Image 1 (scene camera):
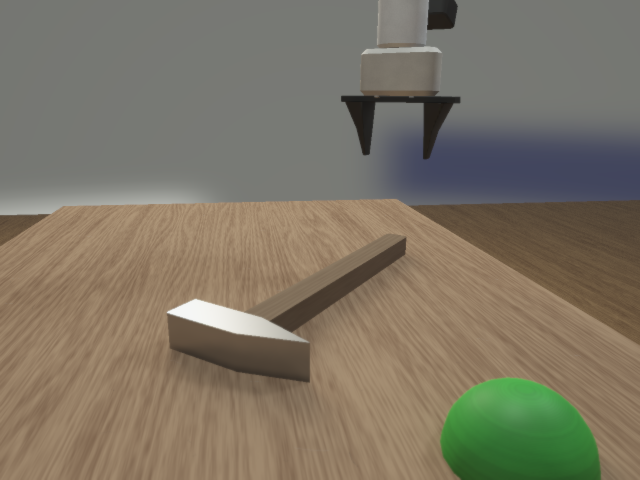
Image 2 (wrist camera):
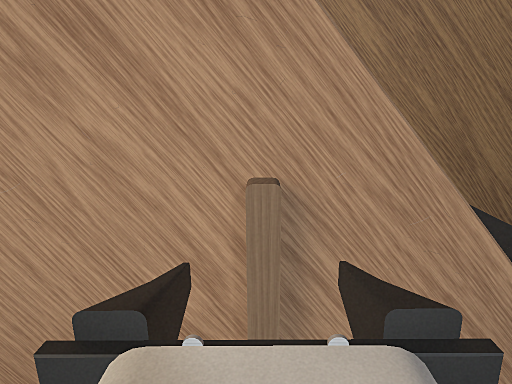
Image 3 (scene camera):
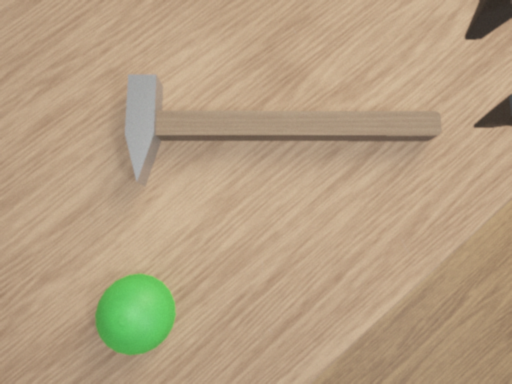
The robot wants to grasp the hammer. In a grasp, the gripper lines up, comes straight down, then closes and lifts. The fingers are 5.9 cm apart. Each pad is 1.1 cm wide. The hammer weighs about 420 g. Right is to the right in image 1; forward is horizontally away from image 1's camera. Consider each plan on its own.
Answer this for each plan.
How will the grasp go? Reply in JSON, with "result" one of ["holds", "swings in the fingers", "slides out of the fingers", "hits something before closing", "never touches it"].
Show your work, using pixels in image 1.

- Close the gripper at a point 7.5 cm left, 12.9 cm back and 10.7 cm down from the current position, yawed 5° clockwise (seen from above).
Open fingertips: [285, 304] and [348, 322]
Their height above the table: -0.7 cm
Way in: a finger hits the table at [345, 317].
Answer: {"result": "hits something before closing"}

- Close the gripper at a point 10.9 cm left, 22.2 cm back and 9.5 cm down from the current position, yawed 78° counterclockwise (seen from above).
Open fingertips: [215, 378] and [292, 342]
Their height above the table: 0.5 cm
Way in: clear.
The fingers overlap it by 2.0 cm from their tips.
Width at the pads: 2.4 cm
Once gripped, the pads press on it about 5° from head-on.
Weight: about 420 g
Center of mass: [250, 326], 3.0 cm horizontally from the middle of where it's gripped
The pads can hold that.
Answer: {"result": "holds"}
